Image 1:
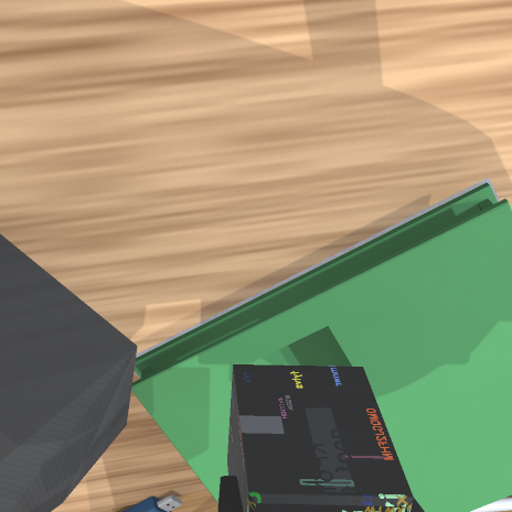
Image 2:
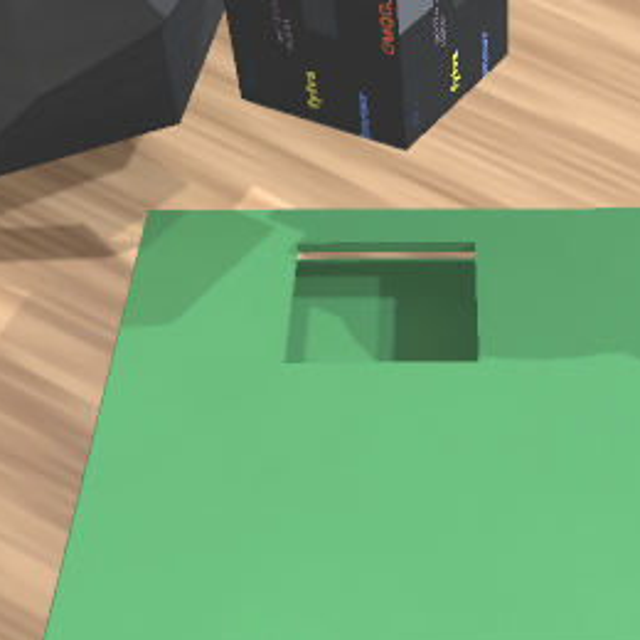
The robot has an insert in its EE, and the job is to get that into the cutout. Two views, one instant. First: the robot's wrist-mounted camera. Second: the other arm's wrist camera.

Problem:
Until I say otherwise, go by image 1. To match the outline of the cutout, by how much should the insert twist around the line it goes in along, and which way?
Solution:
Anticlockwise, 31°.
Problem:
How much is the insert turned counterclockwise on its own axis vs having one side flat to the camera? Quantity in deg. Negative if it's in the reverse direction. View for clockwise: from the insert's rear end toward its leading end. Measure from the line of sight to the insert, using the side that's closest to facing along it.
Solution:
-14
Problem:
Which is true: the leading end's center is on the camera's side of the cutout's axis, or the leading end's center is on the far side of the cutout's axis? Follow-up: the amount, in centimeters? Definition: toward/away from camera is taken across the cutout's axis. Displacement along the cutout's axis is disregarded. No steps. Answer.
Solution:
1.8 cm to the camera's side
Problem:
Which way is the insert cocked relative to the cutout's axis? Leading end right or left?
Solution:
right
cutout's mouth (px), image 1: [302, 387]
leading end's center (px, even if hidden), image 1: [291, 412]
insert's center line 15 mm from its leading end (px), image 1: [301, 457]
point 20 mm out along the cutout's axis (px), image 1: [317, 436]
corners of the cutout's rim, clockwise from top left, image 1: [229, 373], [328, 325], [374, 402], [279, 444]
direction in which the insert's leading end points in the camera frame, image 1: [0.03, -0.42, 0.91]
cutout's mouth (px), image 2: [383, 299]
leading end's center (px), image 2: [377, 83]
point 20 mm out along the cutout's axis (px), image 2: [378, 196]
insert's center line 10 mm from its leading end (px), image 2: [371, 21]
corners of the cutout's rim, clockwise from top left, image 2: [296, 242], [474, 242], [479, 361], [283, 362]
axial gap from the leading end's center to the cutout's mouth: 2.9 cm
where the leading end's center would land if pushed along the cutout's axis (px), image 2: [384, 234]
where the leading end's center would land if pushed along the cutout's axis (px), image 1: [273, 344]
